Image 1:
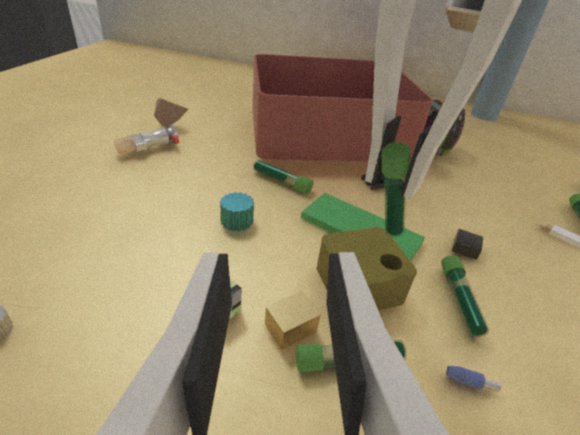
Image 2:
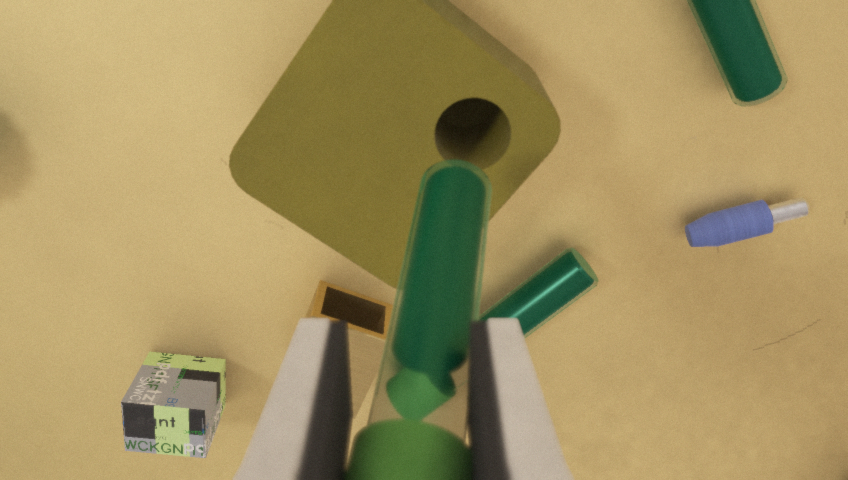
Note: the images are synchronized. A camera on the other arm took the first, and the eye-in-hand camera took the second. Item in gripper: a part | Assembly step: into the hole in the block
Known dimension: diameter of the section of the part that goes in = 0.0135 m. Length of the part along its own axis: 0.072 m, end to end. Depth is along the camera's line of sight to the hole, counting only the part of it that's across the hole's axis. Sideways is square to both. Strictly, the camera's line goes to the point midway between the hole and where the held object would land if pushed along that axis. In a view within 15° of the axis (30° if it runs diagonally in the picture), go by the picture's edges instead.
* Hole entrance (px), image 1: (391, 261)
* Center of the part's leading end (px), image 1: (394, 230)
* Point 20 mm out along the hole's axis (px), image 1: (398, 242)
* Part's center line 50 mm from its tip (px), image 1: (395, 178)
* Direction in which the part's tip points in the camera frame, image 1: [0.19, 0.69, 0.70]
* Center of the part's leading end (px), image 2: (456, 185)
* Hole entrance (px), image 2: (472, 135)
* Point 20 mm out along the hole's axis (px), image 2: (478, 168)
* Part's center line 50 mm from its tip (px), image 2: (419, 410)
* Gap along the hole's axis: 28.3 mm
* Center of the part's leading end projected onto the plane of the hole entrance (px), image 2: (451, 136)
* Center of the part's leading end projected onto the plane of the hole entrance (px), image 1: (385, 259)

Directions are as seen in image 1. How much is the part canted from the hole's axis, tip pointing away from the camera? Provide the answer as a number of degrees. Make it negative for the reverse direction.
15

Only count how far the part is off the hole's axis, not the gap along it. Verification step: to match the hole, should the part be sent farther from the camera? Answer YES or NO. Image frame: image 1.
NO

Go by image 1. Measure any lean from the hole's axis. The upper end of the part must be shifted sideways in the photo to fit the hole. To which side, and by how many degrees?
Right, 11°

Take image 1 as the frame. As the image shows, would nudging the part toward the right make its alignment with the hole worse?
No

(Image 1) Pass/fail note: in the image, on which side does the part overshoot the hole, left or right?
Left

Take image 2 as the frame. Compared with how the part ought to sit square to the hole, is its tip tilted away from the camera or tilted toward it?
Toward it

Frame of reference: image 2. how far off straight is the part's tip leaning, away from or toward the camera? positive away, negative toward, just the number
-15°
